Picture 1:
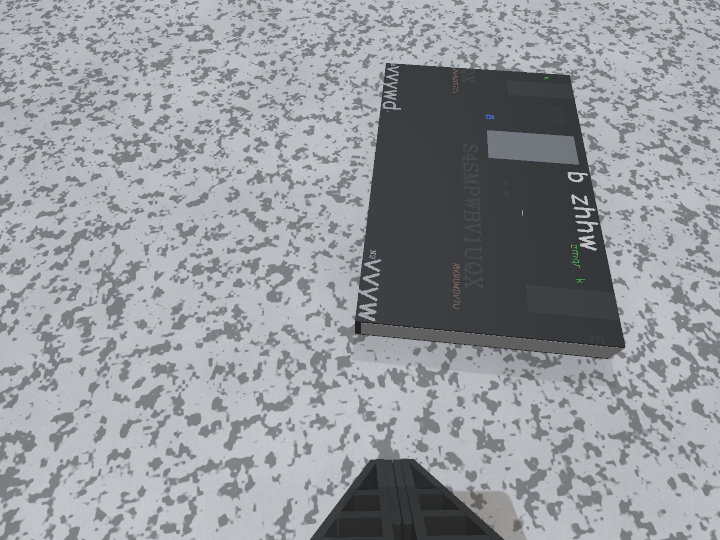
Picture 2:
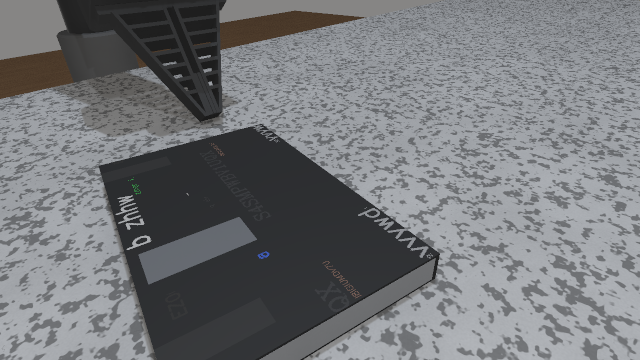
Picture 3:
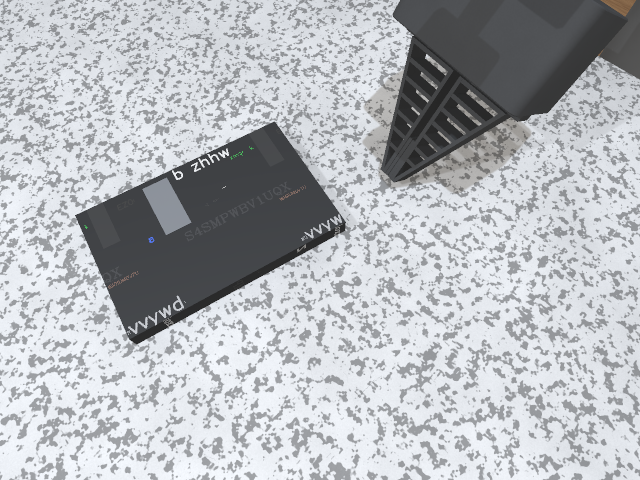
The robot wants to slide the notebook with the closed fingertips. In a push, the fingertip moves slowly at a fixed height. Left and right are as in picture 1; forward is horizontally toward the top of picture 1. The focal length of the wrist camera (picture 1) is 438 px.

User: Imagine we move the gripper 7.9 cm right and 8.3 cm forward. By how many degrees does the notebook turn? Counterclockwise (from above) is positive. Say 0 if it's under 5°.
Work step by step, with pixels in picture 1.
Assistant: The push goes from (392, 481) to (581, 254).
In picture 1, it goes mostly up.
The center of mass is at (478, 185).
The push's line passes right of the center of mass.
Pushing up, right of the center of mass, turns it counterclockwise.
Answer: 26

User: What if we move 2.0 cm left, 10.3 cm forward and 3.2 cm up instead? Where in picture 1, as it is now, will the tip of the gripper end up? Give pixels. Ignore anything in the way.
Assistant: (331, 160)
